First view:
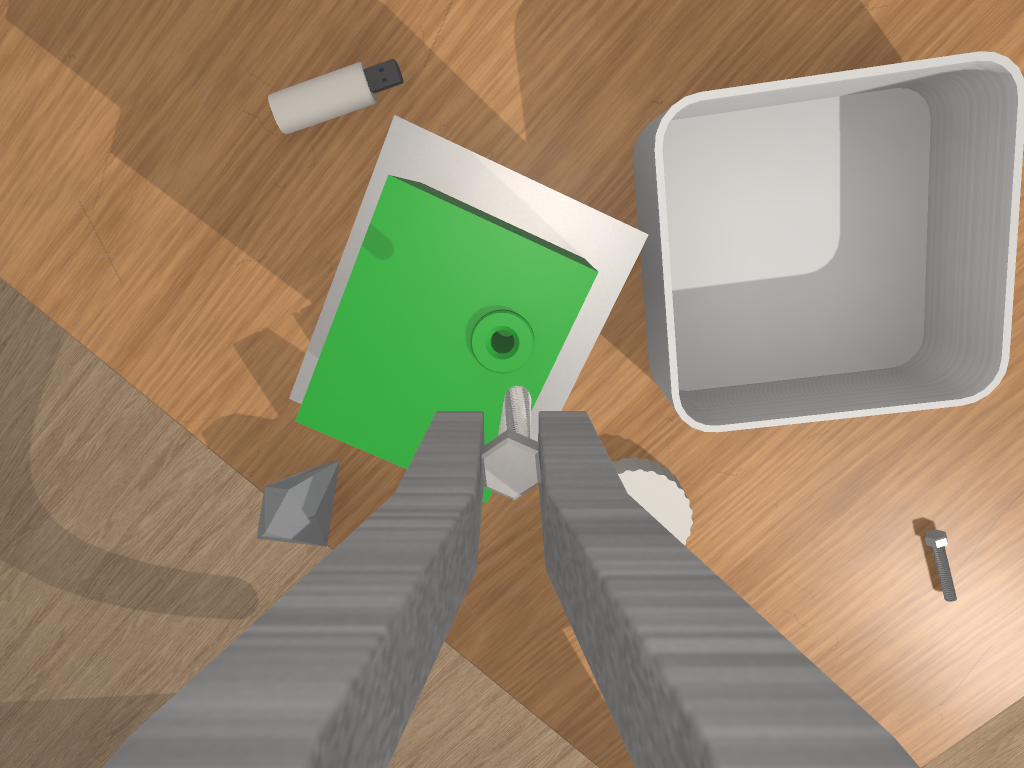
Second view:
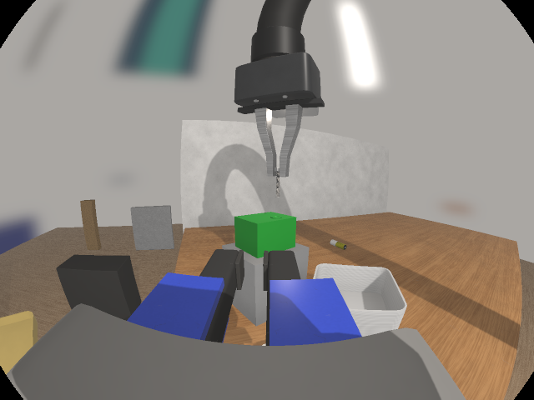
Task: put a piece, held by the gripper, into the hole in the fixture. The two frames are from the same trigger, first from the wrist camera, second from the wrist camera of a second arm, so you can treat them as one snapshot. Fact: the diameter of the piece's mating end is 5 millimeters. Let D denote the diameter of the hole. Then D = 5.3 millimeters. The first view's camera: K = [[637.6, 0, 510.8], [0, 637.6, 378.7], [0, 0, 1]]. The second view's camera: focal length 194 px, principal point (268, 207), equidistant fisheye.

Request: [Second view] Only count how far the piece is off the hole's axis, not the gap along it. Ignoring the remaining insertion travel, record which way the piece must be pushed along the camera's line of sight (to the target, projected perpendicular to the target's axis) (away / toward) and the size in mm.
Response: Away, 6.6 mm
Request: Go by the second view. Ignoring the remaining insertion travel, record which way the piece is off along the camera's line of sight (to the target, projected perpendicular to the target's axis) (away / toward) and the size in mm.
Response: Toward, 6.6 mm
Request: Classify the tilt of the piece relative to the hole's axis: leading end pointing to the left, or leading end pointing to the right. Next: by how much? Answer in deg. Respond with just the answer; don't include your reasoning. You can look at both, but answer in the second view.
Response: 0°
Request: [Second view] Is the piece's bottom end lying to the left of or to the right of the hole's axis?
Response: Right
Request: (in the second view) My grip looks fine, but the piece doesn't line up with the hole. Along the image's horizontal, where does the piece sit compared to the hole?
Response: To the right of it.
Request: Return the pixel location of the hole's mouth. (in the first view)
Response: (502, 342)
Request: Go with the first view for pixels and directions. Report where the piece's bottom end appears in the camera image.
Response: (517, 398)
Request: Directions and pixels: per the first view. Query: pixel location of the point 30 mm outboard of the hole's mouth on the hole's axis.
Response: (493, 377)
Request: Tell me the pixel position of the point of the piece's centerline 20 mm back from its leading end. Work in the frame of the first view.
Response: (514, 435)
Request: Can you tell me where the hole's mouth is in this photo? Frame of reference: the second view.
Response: (276, 216)
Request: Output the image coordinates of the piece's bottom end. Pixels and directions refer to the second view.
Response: (277, 197)
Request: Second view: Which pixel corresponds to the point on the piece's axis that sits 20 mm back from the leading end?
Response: (278, 179)
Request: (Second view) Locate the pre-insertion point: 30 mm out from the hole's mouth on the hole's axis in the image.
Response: (276, 191)
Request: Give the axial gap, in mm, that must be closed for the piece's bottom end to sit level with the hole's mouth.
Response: 24.1 mm
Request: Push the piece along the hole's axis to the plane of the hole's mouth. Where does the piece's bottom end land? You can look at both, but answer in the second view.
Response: (277, 217)
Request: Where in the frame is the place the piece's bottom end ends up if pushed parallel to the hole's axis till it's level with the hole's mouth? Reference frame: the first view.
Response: (520, 367)
